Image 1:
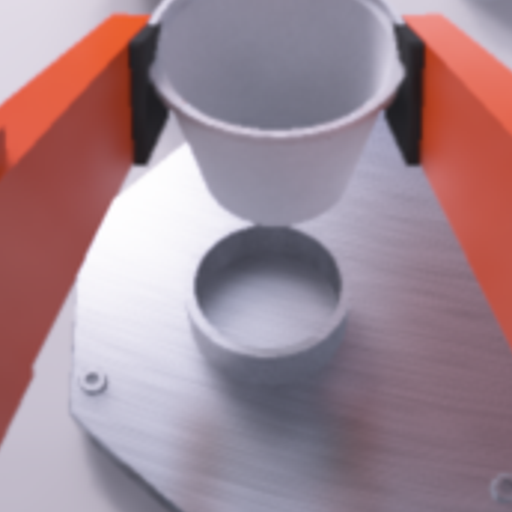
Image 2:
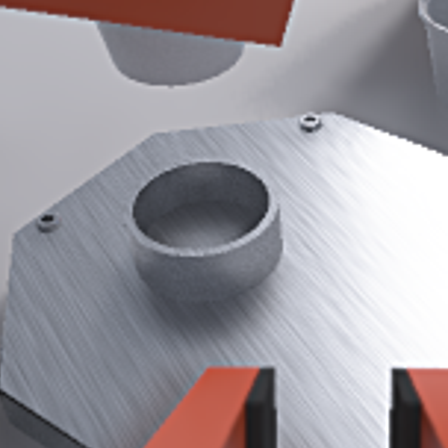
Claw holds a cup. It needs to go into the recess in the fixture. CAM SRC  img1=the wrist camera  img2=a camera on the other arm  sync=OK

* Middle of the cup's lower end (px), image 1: [276, 166]
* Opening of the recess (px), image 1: [267, 283]
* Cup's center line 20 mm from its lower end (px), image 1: [276, 85]
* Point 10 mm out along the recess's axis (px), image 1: [267, 258]
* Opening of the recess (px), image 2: [201, 203]
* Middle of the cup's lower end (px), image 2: [178, 50]
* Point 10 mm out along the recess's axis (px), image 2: [195, 169]
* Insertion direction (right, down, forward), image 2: [0.02, 0.70, 0.72]
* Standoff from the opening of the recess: 42 mm
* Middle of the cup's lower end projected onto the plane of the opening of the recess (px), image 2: [203, 209]
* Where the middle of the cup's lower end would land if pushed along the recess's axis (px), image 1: [276, 287]
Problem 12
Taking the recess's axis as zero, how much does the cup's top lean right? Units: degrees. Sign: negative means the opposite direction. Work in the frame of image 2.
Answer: 0
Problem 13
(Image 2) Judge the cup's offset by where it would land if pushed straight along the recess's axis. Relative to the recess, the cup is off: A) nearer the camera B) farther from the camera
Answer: A
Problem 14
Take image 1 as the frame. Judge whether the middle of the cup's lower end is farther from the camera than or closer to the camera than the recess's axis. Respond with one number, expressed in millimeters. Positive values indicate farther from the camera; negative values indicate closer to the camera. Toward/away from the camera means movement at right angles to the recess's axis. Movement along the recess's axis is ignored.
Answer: -1
